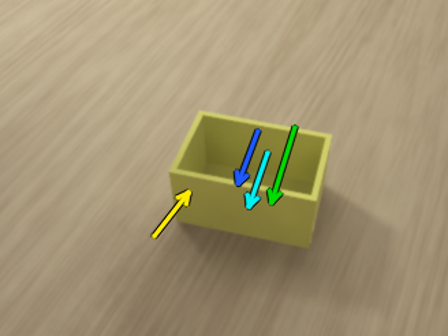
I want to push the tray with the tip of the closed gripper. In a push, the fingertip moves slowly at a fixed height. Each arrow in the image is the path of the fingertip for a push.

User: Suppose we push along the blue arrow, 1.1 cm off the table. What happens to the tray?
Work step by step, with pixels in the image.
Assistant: The push goes from [258, 130] to [238, 183].
In the image, it goes mostly down.
The center of mass is at [253, 182]. Projected to the push's height, it's at [253, 192].
The push's line passes left of the center of mass.
Pushing down, left of the center of mass, turns it counterclockwise.
Answer: It slides, and turns counterclockwise by about 25° (seen from above).
